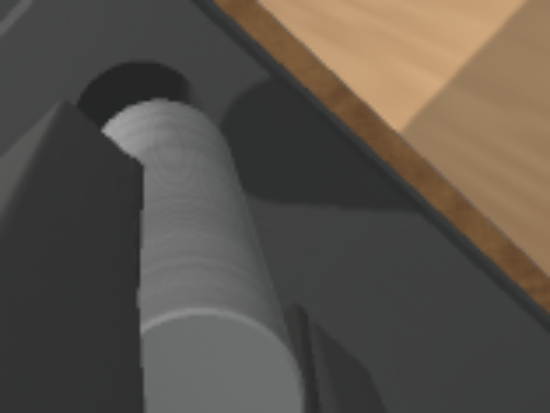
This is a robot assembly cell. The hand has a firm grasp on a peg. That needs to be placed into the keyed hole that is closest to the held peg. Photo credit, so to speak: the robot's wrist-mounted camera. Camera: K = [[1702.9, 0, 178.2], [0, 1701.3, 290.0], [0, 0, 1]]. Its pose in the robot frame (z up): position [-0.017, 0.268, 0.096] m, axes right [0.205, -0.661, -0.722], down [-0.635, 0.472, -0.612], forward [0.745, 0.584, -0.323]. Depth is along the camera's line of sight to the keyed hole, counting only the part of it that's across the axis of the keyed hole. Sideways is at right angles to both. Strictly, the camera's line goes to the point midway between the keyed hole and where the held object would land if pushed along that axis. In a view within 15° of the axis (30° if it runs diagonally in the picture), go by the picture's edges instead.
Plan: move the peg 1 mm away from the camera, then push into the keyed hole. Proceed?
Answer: No. That move goes the wrong way. Swing the peg's back end 4° right and 2° away from the camera, pivoting on its tip. Shift the peg 1 mm toward the camera. Then push it straight in.

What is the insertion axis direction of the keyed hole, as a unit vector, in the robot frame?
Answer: [0.89, 0.47, 0.00]

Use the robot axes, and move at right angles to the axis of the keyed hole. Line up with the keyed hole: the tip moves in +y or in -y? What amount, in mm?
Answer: 0 mm

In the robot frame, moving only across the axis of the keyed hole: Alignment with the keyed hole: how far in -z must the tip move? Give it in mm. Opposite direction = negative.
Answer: -1

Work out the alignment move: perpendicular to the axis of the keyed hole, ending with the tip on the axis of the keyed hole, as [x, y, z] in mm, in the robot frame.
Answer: [0.0, -0.1, 0.7]

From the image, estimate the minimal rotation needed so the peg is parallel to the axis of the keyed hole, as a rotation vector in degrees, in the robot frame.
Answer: [2, -3, 2]

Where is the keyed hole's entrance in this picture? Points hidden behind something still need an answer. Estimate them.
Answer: [139, 127]

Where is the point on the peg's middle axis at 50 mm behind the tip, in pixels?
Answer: [198, 398]

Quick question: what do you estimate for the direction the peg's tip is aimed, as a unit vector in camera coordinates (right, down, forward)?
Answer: [-0.05, -0.34, 0.94]

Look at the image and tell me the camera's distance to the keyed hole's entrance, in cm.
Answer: 15.9 cm

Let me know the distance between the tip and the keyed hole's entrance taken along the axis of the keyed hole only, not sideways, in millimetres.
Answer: 12 mm

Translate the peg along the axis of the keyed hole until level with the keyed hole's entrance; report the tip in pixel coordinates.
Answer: [145, 133]

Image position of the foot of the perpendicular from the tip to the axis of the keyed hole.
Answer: [154, 163]

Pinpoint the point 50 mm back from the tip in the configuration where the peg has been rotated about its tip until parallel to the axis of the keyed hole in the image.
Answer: [258, 404]
